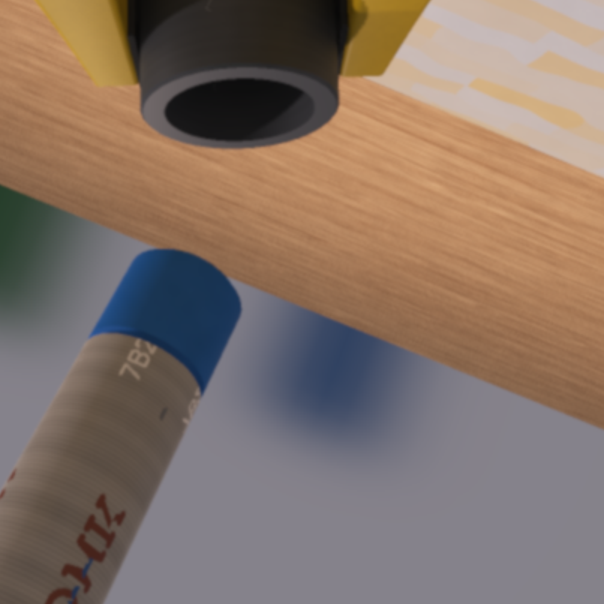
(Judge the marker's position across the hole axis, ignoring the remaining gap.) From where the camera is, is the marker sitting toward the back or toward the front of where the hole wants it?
front
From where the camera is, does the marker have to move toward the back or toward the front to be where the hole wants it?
back
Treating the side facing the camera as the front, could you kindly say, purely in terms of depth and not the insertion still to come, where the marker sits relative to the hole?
In front of it
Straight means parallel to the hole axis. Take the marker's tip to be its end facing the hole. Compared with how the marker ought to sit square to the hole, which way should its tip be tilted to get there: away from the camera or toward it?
Toward it
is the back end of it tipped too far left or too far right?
left
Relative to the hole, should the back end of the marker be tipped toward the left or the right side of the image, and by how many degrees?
Toward the right side, 22 degrees
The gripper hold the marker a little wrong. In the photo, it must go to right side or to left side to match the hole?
Right side
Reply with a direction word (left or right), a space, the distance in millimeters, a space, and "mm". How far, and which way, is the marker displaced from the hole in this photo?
left 6.5 mm
